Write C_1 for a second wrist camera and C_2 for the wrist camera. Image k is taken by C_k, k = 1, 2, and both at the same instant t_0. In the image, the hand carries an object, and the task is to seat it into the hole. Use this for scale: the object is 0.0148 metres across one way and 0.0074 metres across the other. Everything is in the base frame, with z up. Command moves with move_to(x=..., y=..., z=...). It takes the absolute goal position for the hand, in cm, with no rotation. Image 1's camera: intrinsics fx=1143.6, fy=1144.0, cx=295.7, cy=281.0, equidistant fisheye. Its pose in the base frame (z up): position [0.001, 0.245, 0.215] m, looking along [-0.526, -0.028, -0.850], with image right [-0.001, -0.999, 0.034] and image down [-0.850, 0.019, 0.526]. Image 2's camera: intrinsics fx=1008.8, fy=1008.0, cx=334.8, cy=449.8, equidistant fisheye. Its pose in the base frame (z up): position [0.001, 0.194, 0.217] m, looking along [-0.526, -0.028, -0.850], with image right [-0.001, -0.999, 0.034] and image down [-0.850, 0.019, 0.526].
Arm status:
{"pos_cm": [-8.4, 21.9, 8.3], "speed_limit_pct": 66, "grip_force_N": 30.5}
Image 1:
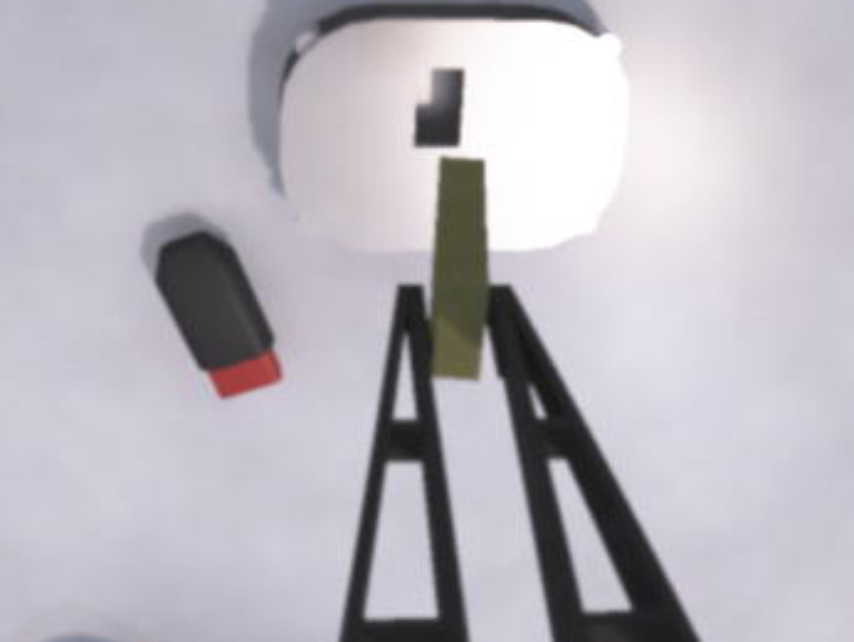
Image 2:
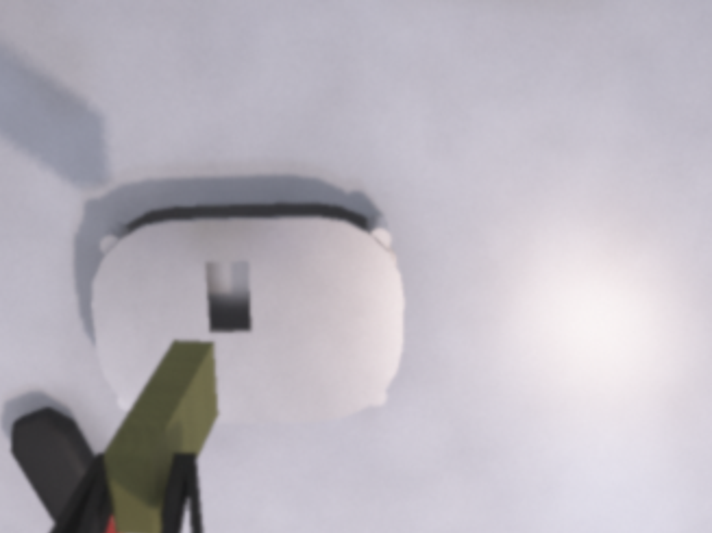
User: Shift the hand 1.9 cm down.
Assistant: move_to(x=-8.4, y=21.9, z=6.4)
